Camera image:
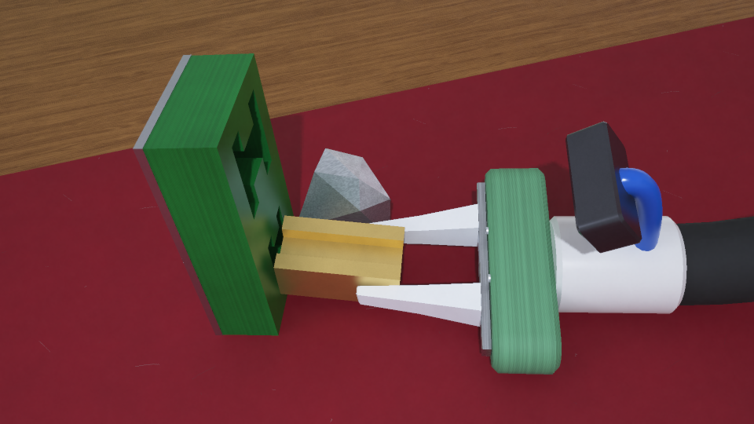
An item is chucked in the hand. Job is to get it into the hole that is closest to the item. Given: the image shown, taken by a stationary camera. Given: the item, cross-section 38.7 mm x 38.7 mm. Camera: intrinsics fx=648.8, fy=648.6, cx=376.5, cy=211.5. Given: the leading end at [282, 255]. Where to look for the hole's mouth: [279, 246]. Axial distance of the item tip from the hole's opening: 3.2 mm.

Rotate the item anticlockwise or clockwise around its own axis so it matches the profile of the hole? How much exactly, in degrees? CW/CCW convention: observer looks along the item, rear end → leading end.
Clockwise, 13.1°
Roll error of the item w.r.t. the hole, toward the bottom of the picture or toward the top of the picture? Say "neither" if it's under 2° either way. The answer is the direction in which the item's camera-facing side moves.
Down
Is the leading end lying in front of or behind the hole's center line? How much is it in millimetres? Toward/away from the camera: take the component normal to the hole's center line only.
Can't tell exactly from this view: probably between 7.0 mm in front and 5.0 mm behind. I'd look again from closer, or from another side.
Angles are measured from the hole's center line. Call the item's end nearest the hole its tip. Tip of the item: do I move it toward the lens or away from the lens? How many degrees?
Away from the lens, 4.5°
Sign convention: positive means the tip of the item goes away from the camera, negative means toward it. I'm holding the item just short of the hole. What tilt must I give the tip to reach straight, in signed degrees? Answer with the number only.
4.5
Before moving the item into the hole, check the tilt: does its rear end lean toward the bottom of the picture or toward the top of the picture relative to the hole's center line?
Down
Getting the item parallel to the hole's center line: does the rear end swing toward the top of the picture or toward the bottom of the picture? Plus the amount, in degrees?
Up, 5.4°
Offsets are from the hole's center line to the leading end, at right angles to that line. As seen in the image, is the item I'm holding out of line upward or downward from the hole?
downward
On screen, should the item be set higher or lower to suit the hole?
higher
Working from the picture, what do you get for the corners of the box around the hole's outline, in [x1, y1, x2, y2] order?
[269, 207, 288, 285]
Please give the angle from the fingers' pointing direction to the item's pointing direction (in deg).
7.1°
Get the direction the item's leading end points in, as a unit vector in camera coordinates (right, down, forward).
[-0.99, -0.09, 0.04]
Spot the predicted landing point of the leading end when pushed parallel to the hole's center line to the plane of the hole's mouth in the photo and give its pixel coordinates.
[277, 255]
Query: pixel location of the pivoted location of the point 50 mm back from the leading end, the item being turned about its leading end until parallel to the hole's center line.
[356, 255]
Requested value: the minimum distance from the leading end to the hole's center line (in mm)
7.2 mm
